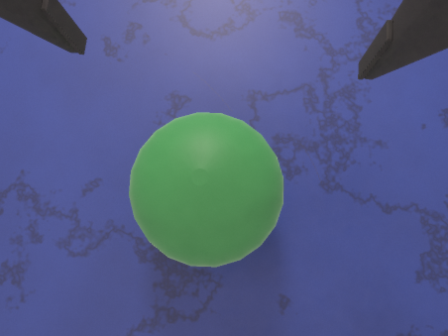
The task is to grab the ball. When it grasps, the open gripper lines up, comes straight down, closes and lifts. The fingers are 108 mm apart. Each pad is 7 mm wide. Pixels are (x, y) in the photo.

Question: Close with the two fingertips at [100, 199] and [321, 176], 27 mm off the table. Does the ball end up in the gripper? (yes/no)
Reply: yes
